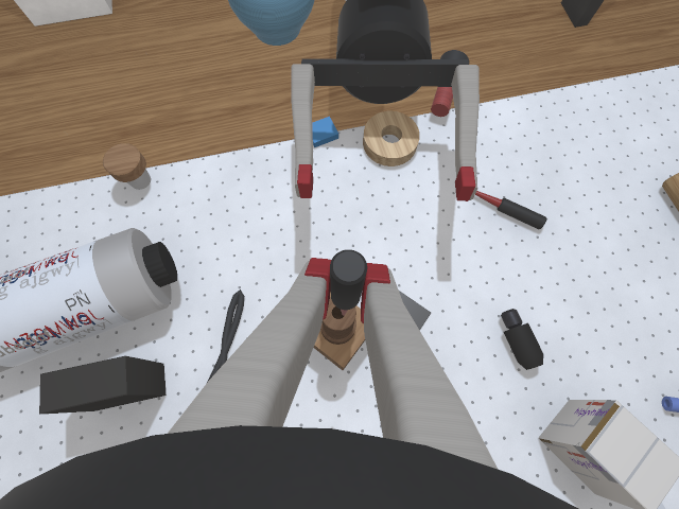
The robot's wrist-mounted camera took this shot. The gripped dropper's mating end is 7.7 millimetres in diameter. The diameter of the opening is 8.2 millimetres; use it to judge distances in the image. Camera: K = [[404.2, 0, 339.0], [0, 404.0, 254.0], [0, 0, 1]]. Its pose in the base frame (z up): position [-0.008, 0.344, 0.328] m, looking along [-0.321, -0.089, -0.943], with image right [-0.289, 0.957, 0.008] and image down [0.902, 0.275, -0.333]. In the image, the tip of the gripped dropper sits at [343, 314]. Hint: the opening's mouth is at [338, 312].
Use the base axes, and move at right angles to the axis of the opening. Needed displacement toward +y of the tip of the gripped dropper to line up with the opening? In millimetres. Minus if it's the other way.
-5
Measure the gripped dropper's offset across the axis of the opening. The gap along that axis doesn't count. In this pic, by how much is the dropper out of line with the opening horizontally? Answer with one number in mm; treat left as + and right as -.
-2 mm
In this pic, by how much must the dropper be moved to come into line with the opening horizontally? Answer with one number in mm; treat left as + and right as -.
+2 mm
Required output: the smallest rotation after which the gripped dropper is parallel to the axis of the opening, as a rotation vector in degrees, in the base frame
[0, 0, 0]
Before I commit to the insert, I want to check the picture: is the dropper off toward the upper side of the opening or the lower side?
It's off toward the lower side in the picture.
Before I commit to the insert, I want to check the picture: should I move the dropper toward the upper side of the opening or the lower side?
Move it toward the upper side in the picture.
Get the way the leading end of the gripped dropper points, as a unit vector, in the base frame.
[0.01, 0.00, -1.00]
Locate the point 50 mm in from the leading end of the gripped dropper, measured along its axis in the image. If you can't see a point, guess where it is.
[346, 288]
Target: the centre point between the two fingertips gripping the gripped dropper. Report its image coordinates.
[347, 282]
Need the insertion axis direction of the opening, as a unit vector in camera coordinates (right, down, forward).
[-0.01, 0.33, 0.94]
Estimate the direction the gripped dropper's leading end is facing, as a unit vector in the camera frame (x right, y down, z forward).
[-0.01, 0.34, 0.94]
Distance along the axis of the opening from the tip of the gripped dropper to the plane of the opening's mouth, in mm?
Can't tell exactly from nearly end-on: roughly 20 to 46 mm. A side view would settle it.
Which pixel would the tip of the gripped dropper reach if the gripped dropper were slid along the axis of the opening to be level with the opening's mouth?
[342, 326]
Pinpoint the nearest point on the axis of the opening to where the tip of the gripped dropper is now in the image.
[338, 297]
